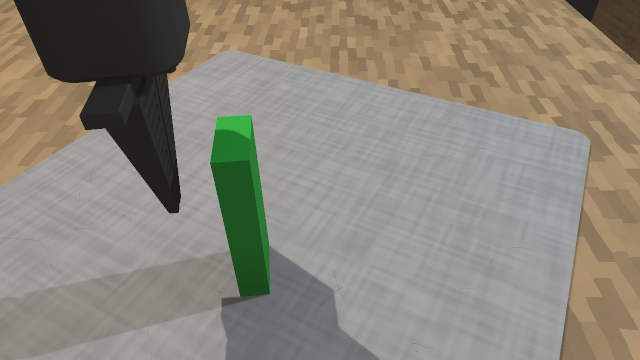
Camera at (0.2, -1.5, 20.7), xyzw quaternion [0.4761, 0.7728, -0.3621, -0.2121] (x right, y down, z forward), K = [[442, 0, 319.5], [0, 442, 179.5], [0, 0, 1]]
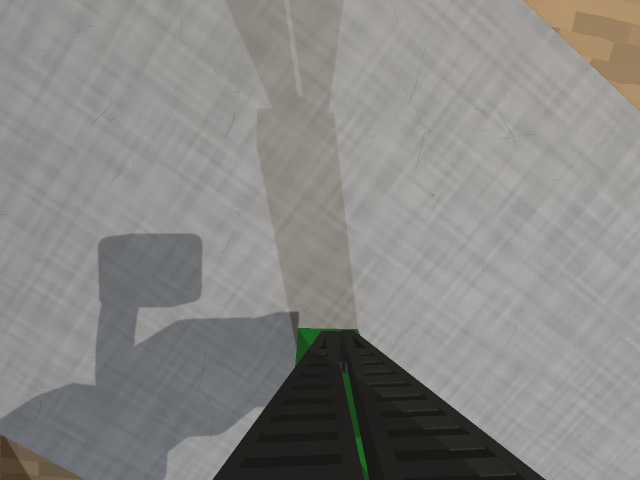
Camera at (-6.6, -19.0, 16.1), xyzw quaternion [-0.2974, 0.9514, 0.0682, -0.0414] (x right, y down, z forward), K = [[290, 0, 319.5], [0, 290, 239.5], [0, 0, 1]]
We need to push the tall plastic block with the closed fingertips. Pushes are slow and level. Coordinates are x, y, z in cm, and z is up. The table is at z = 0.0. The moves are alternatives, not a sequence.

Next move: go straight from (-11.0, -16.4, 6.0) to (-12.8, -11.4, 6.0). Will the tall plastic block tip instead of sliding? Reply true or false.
true

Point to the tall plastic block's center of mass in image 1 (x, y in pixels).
(245, 212)

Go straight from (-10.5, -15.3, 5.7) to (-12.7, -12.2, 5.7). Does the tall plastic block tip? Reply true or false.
true
